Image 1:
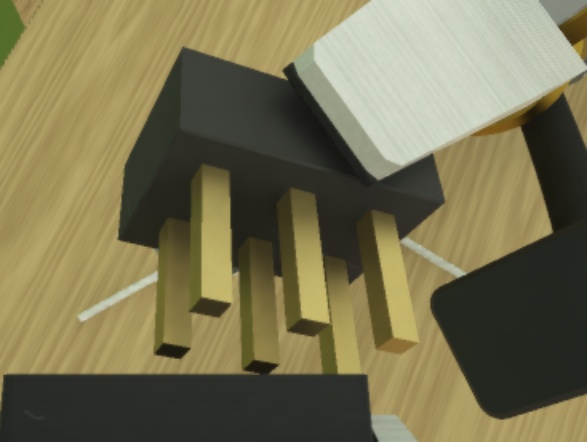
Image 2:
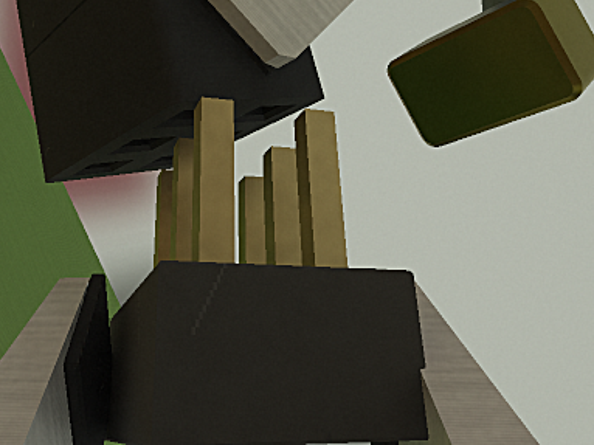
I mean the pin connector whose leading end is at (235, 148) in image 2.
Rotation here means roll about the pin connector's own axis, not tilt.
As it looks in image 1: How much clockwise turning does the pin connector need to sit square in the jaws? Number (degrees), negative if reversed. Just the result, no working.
16
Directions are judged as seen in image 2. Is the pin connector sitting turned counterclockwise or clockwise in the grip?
Clockwise
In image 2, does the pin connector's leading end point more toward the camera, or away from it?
Away
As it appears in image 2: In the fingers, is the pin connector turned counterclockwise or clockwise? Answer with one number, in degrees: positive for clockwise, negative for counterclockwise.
16
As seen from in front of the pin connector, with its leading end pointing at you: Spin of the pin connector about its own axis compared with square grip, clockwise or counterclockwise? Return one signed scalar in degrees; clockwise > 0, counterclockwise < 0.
-16
